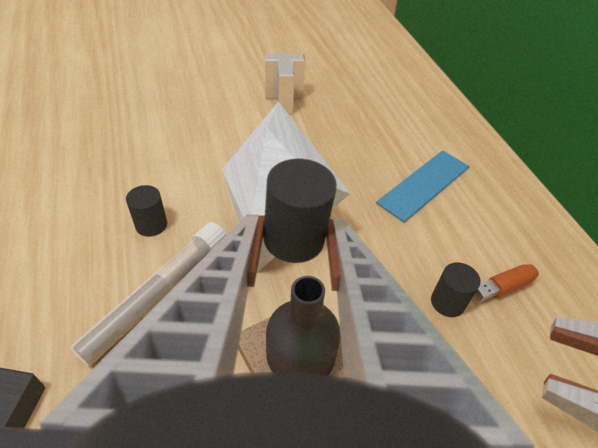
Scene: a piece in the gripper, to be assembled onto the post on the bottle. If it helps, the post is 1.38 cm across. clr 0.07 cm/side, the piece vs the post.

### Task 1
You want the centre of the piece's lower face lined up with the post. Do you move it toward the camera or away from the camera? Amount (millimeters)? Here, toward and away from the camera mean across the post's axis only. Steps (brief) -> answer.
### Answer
Lower end at (293,238), post at (308,289)
Gap along the axis ≈ 42.9 mm
Pushed straight on, it lands at (289,307)
Its miss has a component of 20.1 px toward the camera
Scale that way ≈ 2.16 px/mm
Offset = 20.1 / 2.16 = 9.3 mm
Final answer: Away, 9.3 mm
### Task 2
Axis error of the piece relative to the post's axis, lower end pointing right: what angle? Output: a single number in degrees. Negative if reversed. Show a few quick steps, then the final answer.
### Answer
Lower end at (293,238)
20 mm back along its center line: (300,195)
If it were straight, that would be at (296,194)
The difference has a component of 3.5 px right
At about 3.48 px/mm, that's 3.5 / 3.48 = 1.0 mm
Its top leans asin(1.0 / 20) = 3° that way, so its lower end points left
Final answer: -3
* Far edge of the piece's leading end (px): (296,216)
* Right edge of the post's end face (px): (325,290)
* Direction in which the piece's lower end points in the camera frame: [-0.10, 0.65, 0.76]
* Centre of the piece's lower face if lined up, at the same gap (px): (316,219)
